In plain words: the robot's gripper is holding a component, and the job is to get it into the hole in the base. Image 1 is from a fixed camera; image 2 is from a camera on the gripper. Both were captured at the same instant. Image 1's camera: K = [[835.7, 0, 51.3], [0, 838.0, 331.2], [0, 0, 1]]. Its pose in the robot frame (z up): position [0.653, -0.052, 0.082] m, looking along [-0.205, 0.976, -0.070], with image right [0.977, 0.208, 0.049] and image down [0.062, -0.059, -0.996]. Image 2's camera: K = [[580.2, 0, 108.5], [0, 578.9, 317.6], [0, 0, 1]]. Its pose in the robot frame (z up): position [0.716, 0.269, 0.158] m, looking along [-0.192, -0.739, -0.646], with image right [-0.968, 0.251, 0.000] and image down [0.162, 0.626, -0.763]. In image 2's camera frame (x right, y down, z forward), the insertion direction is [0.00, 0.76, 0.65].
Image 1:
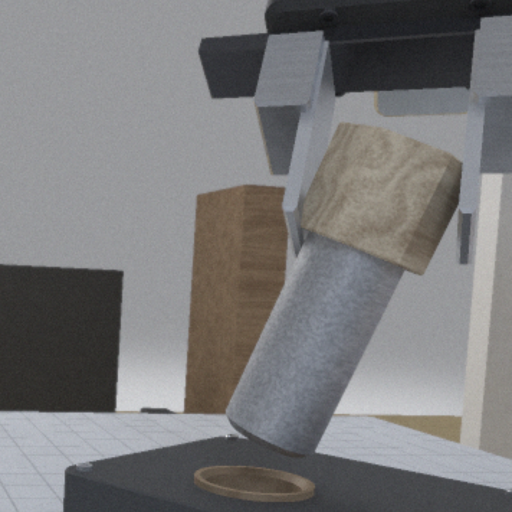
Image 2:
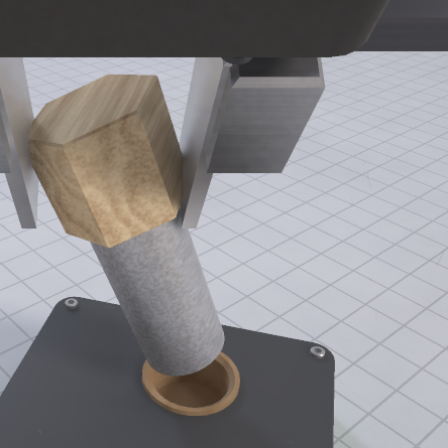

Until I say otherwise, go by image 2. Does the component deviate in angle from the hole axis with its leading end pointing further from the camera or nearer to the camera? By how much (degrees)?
5 degrees further

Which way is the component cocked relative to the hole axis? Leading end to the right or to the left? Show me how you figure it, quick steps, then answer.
Leading end at [186, 349]
50 mm back along its center line: [127, 206]
If it were straight, that would be at [204, 192]
The difference has a component of 74.3 px to the left
At about 4.31 px/mm, that's 74.3 / 4.31 = 17.2 mm
Its tail end leans asin(17.2 / 50) = 20° that way, so its leading end points to the right
Answer: Right
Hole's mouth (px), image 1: [253, 479]
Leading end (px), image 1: [266, 438]
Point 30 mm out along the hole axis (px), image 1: [261, 358]
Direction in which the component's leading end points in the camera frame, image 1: [-0.37, 0.91, 0.21]
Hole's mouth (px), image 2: [190, 374]
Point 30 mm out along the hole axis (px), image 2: [201, 295]
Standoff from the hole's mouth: 10.5 mm
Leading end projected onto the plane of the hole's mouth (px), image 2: [183, 375]
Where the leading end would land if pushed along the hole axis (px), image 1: [263, 480]

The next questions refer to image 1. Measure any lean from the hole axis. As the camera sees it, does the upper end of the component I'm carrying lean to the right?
Yes

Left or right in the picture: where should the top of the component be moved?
Left
